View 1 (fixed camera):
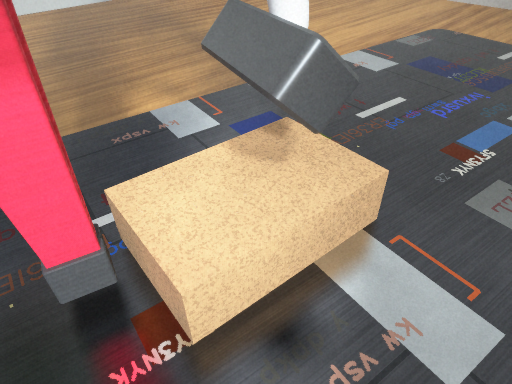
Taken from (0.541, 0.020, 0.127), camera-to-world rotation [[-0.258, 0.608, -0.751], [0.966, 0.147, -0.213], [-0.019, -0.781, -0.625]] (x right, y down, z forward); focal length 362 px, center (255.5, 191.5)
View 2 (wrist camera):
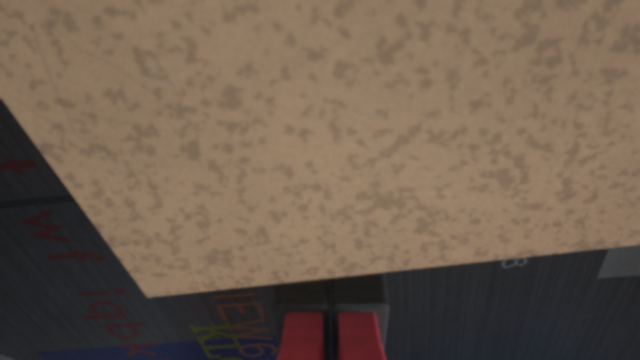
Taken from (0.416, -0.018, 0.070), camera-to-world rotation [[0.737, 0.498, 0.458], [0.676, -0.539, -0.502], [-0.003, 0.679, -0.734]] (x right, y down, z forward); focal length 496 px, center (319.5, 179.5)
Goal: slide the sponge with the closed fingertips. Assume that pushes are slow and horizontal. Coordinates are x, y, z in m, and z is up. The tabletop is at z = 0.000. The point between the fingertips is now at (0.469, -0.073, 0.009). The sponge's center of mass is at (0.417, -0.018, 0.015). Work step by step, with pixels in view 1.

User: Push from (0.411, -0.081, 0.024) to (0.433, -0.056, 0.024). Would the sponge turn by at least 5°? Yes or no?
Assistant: Center of mass: (250, 205)
Path: (134, 165) to (158, 200)
Looking along the push, its line passes 0.038 m right of the center of mass.
Pushing on the right turns it counterclockwise.
Answer: Yes
